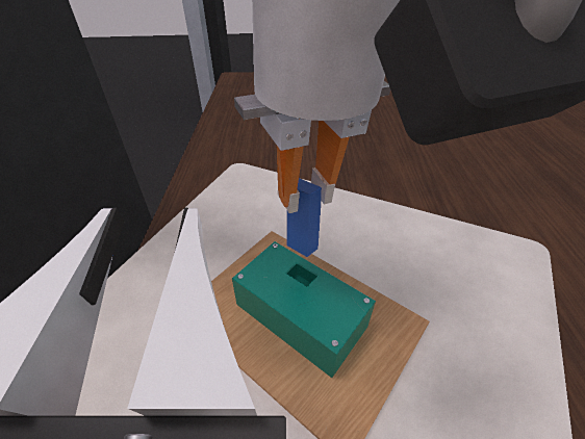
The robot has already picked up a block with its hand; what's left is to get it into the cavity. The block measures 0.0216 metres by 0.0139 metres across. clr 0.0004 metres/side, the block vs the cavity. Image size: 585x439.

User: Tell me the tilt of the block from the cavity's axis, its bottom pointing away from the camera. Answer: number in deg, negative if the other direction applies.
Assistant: -7.0

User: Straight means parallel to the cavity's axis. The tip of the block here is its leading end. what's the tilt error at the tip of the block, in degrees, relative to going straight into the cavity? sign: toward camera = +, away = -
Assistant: +7.0°

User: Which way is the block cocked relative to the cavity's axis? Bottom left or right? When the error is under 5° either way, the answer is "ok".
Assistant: ok

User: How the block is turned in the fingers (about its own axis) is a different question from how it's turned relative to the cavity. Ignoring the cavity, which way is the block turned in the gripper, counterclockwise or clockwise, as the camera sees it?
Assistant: It's turned counterclockwise in the gripper.

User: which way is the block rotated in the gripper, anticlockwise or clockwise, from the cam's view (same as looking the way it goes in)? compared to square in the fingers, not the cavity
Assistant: anticlockwise

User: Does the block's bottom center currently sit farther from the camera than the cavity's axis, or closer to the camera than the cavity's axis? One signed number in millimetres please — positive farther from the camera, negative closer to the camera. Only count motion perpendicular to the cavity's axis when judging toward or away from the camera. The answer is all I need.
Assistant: 4.5

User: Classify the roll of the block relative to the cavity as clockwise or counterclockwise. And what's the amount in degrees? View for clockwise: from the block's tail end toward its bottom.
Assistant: clockwise, 3.3°

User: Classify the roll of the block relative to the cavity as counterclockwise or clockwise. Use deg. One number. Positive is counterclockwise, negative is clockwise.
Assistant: -3.3

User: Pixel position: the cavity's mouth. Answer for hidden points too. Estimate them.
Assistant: (301, 274)

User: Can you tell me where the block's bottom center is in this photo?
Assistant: (302, 247)

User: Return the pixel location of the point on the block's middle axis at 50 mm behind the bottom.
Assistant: (303, 194)

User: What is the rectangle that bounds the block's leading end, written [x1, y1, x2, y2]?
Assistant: [287, 238, 317, 257]

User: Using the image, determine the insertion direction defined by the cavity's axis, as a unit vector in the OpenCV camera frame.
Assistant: [0.03, 0.74, 0.68]

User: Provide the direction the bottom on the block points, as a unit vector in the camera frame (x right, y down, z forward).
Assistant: [0.03, 0.81, 0.58]

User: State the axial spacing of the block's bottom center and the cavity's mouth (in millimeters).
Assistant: 28.8 mm

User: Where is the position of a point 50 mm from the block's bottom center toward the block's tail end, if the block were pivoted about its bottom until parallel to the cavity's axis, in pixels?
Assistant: (304, 199)

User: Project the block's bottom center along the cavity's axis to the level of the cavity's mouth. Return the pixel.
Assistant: (301, 270)
